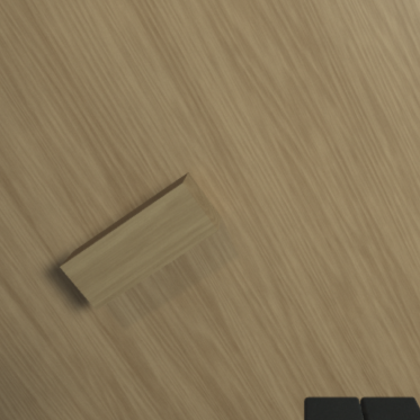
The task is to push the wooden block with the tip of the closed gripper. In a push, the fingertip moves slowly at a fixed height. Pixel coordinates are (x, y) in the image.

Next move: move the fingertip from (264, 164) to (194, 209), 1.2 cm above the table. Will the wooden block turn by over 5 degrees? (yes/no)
no
